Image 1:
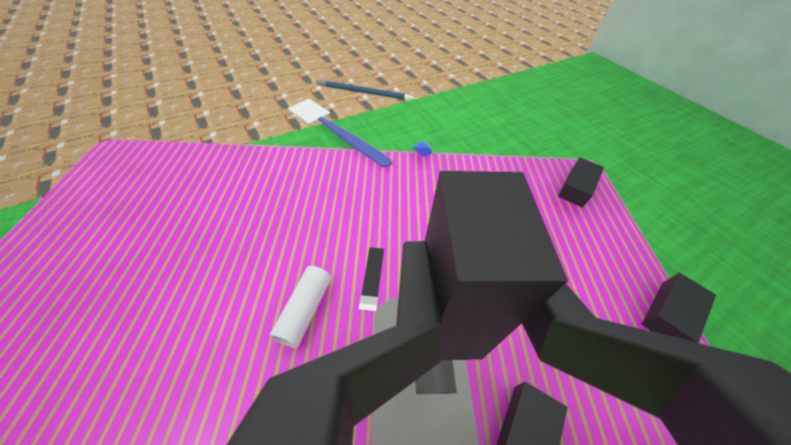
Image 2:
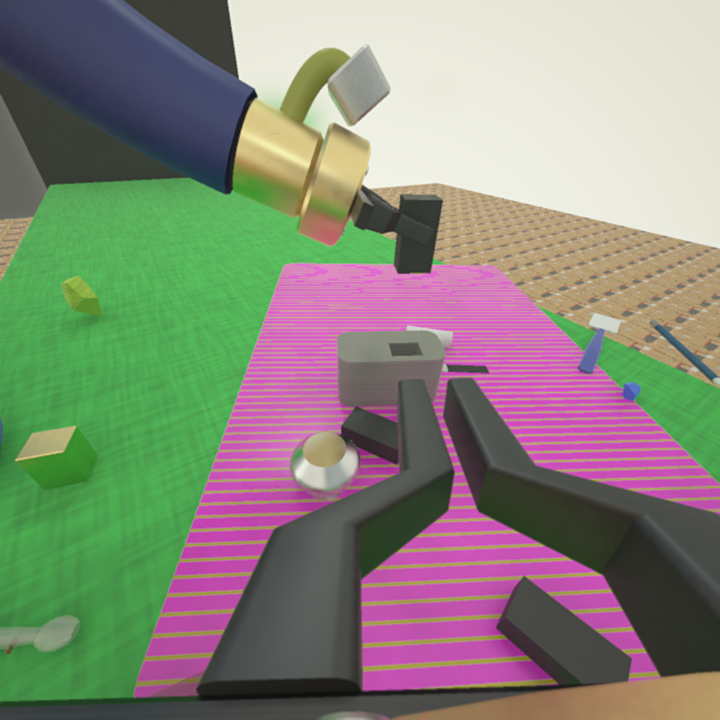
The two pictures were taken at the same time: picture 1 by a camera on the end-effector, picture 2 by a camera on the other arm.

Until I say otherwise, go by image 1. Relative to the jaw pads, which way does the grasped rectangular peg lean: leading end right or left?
left
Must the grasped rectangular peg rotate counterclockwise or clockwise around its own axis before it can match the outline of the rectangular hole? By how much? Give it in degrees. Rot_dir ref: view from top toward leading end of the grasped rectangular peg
0°
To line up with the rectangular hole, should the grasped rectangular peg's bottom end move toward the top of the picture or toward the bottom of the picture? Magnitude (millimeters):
up, 2 mm
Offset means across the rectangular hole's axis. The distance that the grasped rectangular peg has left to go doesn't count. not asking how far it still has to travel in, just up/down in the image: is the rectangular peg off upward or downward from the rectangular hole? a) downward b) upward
a
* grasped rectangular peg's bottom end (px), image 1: (446, 317)
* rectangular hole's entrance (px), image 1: (433, 363)
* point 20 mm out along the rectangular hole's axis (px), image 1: (440, 352)
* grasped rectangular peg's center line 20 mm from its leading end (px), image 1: (461, 287)
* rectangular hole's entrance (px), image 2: (405, 349)
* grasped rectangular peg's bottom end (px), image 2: (411, 269)
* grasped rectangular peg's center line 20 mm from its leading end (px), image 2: (415, 240)
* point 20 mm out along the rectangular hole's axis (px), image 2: (408, 328)
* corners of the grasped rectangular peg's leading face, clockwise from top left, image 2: (393, 264), (424, 264), (430, 273), (397, 273)
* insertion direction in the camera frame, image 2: [-0.03, 0.80, 0.60]
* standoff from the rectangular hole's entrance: 66 mm
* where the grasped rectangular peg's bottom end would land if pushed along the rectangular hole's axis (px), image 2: (401, 345)
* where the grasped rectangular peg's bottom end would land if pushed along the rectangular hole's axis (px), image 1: (421, 367)
